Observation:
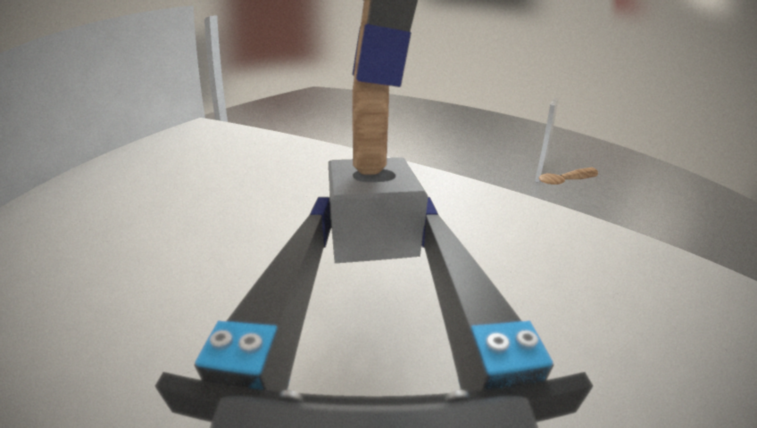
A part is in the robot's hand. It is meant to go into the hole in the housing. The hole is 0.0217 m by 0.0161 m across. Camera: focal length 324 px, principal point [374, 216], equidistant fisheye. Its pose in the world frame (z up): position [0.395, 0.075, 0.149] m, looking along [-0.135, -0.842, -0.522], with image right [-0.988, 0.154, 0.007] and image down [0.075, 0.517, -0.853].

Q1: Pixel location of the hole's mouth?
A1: [374, 175]

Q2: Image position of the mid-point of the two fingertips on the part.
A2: [374, 80]

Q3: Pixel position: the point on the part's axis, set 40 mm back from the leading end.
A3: [370, 91]

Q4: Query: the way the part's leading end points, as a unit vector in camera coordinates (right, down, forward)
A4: [-0.02, 0.85, 0.52]

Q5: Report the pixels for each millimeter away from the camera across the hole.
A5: 0.8

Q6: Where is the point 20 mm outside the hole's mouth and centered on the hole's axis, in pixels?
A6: [375, 136]

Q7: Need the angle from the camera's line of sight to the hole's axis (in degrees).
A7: 66°

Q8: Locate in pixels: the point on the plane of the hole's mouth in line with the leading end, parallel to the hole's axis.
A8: [369, 174]

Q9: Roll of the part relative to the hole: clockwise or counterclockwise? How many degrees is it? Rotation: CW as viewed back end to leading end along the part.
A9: 0°

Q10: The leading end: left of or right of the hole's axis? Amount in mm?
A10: left, 2 mm

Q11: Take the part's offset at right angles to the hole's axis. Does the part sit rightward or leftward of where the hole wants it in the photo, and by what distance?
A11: Leftward, 2 mm

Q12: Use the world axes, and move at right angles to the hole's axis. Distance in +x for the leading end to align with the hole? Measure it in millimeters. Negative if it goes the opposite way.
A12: -2

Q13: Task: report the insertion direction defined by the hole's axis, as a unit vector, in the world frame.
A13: [0.02, 0.00, -1.00]

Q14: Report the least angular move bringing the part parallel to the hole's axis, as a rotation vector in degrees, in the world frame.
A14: [0, 0, 0]

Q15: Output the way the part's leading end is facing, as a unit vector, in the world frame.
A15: [0.01, 0.00, -1.00]

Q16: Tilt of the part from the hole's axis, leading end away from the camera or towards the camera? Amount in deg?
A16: 0°

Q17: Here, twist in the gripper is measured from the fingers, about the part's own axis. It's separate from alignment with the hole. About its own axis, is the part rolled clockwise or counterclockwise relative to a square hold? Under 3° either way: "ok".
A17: ok

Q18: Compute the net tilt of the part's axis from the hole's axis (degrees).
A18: 0°
